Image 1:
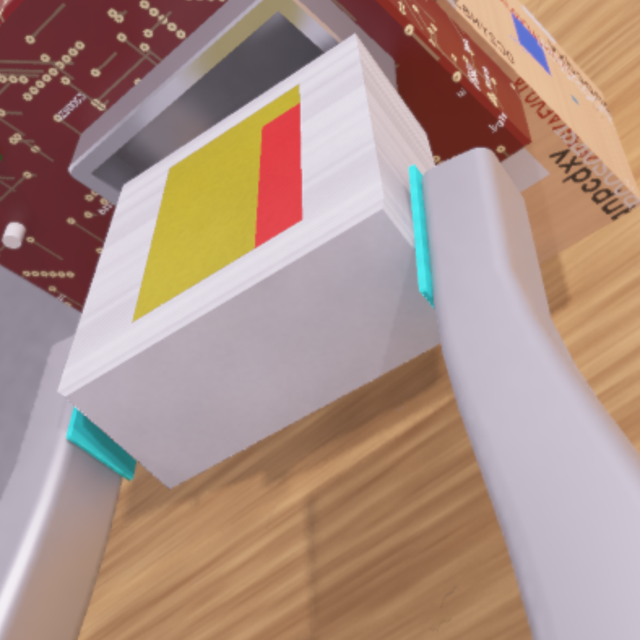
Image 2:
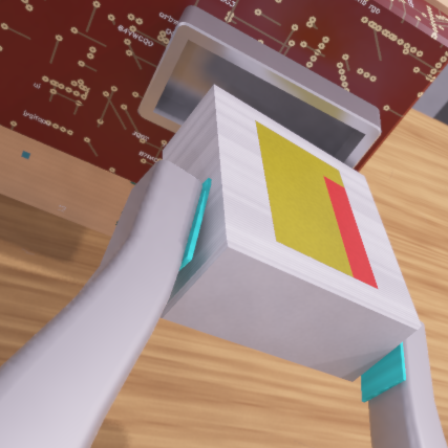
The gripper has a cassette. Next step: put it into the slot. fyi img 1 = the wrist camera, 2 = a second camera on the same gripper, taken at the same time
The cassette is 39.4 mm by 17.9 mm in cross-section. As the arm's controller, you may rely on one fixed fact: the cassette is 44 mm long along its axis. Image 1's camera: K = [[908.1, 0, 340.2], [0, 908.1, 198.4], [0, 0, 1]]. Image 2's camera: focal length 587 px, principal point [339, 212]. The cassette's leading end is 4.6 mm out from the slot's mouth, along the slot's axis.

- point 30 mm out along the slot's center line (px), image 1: [204, 289]

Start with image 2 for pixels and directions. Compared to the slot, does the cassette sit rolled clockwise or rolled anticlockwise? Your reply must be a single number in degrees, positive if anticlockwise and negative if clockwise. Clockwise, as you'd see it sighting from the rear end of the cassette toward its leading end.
-10

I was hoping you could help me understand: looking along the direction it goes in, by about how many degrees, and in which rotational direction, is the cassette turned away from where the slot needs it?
10° clockwise

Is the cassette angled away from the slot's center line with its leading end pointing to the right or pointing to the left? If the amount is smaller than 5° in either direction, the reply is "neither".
left

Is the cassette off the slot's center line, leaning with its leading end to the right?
no
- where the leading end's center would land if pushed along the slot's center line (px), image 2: [271, 149]
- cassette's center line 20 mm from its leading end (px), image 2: [281, 225]
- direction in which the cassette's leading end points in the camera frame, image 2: [-0.20, -0.65, 0.73]

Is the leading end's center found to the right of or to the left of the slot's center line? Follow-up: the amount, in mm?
3.0 mm right

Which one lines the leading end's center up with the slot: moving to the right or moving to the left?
left
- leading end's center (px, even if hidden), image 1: [273, 157]
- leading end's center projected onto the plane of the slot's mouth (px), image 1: [275, 137]
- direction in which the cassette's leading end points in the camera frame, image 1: [-0.05, -0.51, 0.86]

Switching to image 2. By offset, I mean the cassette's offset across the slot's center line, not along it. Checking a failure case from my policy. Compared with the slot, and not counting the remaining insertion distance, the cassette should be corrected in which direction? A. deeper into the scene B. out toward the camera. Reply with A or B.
B

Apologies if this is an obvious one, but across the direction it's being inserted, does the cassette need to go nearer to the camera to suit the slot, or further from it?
nearer

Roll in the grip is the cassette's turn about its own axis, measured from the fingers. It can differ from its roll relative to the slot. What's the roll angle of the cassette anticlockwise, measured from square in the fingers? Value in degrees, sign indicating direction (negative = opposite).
+2
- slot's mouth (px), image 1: [227, 136]
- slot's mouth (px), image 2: [261, 123]
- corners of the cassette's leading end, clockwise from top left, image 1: [130, 184], [353, 38], [419, 130], [203, 262]
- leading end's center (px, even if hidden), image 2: [269, 162]

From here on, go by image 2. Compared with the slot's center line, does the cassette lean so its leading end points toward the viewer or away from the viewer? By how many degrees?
3° away

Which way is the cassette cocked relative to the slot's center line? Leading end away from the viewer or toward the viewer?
away
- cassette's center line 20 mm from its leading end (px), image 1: [270, 234]
